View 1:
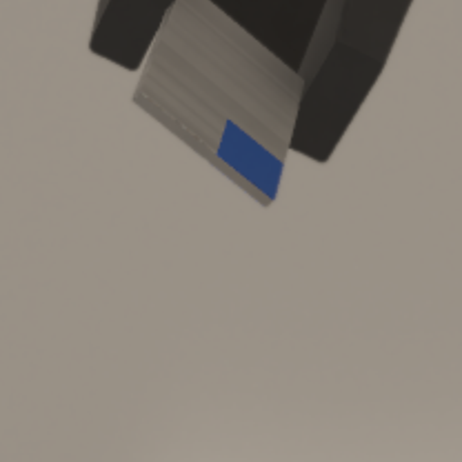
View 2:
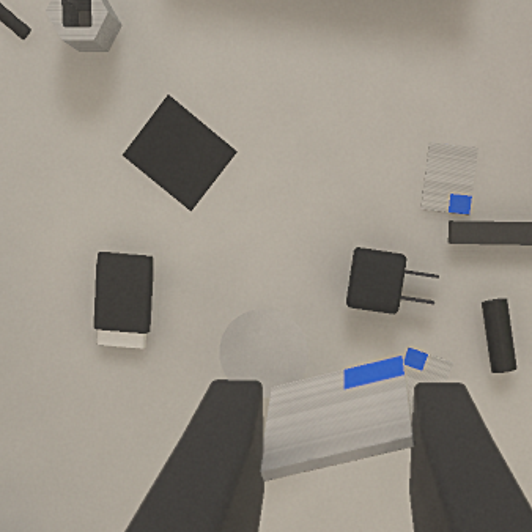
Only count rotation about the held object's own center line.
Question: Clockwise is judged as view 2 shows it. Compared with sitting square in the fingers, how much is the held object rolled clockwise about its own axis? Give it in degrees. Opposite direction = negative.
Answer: -16

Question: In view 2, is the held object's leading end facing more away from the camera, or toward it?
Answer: Away

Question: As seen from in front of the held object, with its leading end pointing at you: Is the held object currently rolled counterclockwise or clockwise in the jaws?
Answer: Clockwise
